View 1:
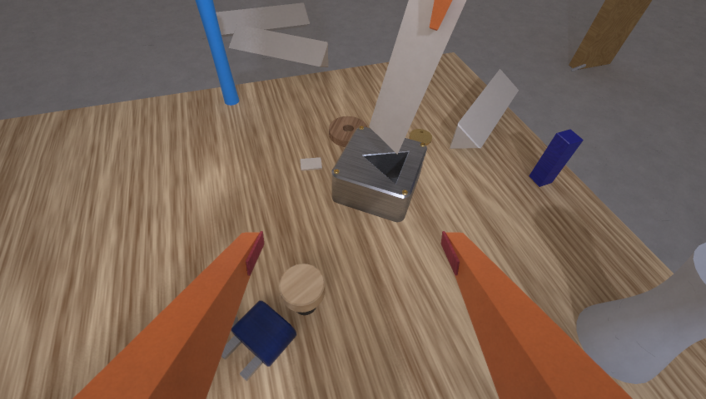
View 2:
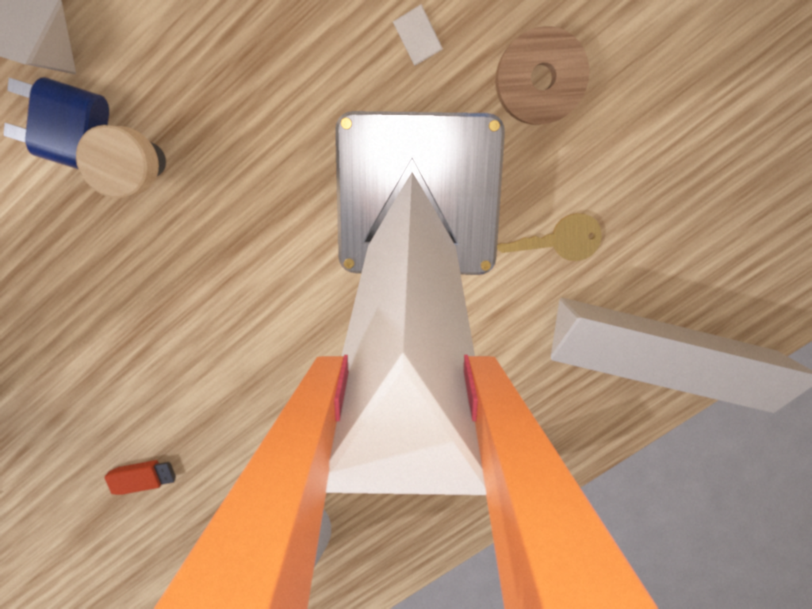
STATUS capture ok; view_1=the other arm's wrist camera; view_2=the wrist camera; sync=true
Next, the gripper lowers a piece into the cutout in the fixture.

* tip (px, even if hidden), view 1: [391, 136]
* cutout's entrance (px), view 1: [389, 162]
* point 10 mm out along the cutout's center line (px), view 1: [390, 155]
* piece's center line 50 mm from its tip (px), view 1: [409, 90]
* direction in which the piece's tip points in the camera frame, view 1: [-0.19, 0.55, 0.81]
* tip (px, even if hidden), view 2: [411, 221]
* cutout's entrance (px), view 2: [411, 215]
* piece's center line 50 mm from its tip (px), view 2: [410, 268]
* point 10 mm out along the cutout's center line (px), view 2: [411, 218]
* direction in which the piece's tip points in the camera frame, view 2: [0.02, -0.45, 0.89]
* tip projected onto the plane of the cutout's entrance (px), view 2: [411, 211]
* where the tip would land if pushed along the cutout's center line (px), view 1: [387, 162]
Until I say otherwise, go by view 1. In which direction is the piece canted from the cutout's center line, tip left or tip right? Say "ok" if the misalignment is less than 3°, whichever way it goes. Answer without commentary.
left
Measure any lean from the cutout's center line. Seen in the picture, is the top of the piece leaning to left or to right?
right
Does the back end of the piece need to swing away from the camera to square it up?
Yes
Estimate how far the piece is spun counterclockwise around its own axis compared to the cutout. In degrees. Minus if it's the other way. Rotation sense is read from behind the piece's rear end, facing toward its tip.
1
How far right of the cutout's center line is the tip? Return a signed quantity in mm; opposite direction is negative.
-2
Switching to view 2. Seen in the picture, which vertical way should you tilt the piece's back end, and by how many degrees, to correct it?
Up, 10°
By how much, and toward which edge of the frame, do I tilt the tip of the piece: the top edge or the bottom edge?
10° toward the bottom edge
